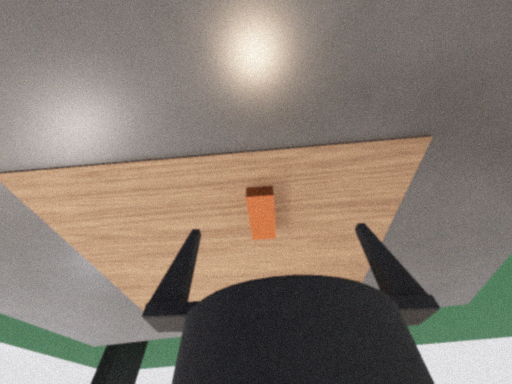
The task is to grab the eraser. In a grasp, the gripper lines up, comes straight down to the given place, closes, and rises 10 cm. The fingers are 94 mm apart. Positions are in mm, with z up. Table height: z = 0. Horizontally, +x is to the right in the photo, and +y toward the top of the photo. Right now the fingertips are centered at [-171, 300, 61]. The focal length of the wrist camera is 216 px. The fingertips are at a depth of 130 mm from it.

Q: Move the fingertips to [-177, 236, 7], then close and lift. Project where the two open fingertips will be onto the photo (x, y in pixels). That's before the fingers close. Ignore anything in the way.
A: [214, 228] and [309, 225]

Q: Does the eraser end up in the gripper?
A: Yes.

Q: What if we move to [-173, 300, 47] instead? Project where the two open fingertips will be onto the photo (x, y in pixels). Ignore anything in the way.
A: [201, 214] and [344, 209]

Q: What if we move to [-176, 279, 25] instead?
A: [206, 212] and [324, 207]
